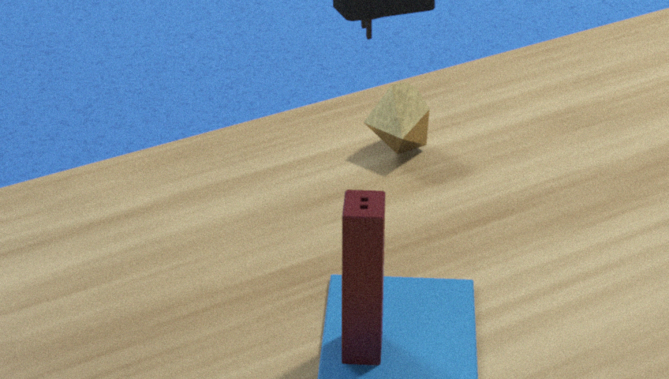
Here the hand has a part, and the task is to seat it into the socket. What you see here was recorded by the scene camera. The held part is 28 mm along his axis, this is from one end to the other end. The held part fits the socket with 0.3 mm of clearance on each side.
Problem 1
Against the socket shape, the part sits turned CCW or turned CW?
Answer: CCW

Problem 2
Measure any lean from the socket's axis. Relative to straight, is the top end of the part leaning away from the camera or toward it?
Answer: It leans 22 degrees toward the camera.

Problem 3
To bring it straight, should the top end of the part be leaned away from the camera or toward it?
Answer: Lean it 22 degrees away from the camera.
